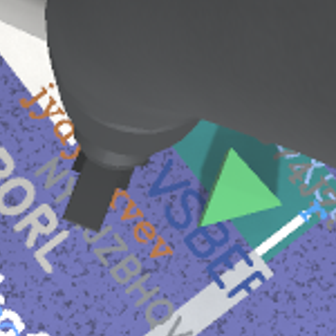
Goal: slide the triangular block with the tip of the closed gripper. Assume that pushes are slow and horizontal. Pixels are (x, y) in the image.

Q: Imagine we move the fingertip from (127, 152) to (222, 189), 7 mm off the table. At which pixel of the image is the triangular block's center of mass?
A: (235, 193)

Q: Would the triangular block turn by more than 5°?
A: No
